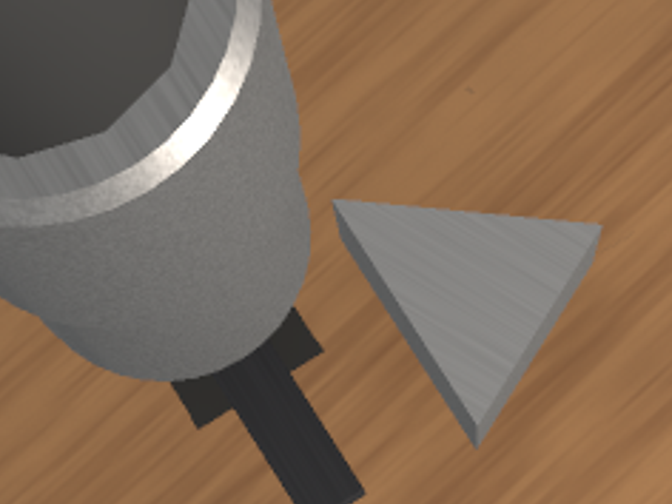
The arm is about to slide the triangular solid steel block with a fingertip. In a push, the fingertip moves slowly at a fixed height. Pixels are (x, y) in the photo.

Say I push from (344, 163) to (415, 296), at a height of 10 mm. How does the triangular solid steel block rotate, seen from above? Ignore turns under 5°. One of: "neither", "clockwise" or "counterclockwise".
counterclockwise
